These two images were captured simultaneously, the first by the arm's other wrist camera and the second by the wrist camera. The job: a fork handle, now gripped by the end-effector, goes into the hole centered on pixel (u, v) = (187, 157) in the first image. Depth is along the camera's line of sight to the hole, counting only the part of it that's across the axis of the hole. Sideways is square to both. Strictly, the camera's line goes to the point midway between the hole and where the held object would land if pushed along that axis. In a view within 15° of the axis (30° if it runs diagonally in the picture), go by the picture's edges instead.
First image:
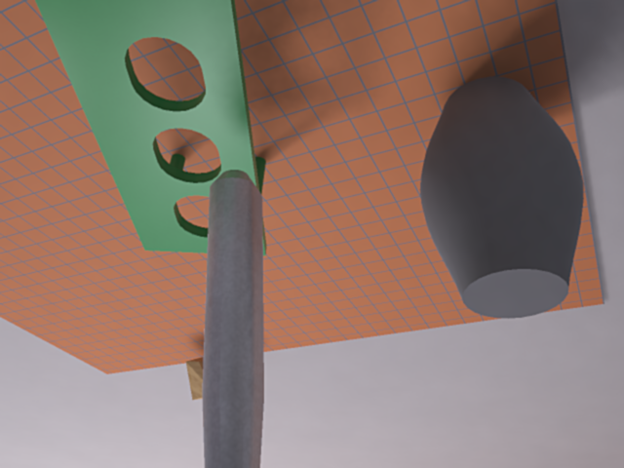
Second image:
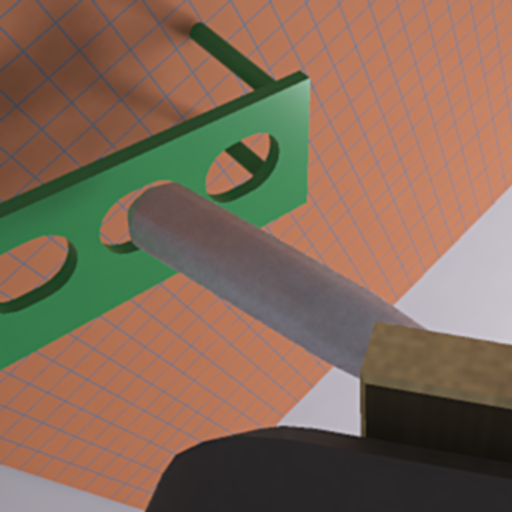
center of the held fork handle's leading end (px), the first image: (236, 179)
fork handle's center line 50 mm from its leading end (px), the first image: (233, 390)
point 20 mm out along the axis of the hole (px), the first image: (172, 219)
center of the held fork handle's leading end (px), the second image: (145, 206)
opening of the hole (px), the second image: (144, 217)
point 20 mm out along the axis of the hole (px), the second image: (201, 271)
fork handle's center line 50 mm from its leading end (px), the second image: (344, 323)
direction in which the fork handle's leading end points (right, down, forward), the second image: [-0.82, -0.47, 0.33]
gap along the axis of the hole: 11.0 mm
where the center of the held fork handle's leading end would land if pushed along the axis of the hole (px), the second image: (112, 176)
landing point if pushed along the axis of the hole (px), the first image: (242, 145)
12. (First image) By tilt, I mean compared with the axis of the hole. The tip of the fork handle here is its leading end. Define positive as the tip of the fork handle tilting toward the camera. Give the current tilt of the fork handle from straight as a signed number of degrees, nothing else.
7
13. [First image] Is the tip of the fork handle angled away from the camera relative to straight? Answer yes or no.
no
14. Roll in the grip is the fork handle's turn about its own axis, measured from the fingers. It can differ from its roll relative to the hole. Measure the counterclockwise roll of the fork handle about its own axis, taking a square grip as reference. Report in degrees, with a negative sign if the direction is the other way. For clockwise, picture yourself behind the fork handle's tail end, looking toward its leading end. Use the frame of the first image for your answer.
+13
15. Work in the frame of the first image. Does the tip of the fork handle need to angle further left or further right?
Further right
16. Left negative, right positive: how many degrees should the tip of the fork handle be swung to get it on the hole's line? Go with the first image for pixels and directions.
8°
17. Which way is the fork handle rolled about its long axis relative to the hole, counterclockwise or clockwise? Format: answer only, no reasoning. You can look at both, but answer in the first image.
counterclockwise
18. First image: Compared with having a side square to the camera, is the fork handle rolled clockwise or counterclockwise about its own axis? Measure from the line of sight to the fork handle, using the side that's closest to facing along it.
counterclockwise
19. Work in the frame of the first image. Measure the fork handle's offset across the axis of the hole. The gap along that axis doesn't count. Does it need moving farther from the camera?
Yes.
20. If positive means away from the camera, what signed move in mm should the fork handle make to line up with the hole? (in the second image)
+15.5 mm
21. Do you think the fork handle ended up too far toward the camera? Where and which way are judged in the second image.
Yes
